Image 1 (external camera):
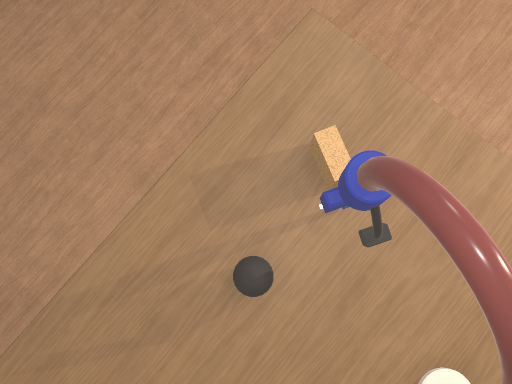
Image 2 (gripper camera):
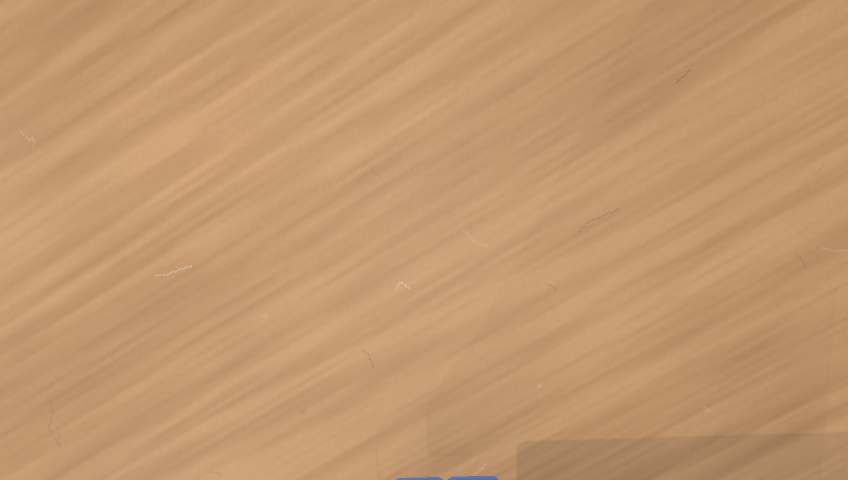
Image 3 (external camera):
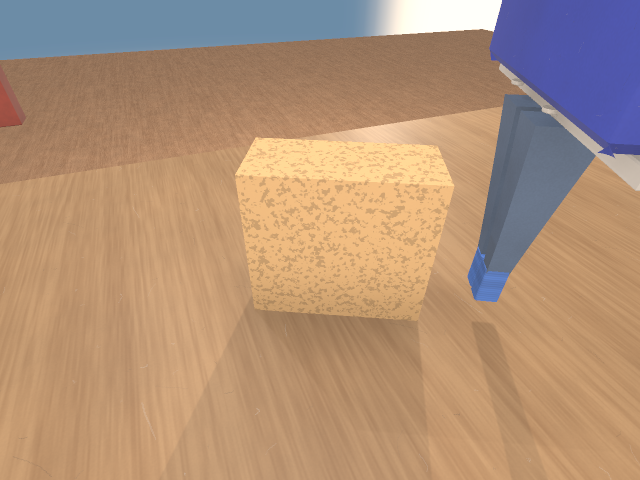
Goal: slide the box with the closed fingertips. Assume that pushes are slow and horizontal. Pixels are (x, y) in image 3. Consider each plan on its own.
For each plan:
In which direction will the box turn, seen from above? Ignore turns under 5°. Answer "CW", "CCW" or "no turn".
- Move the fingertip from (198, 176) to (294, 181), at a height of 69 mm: no turn
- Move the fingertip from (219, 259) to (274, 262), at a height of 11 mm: no turn
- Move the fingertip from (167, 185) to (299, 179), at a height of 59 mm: CW
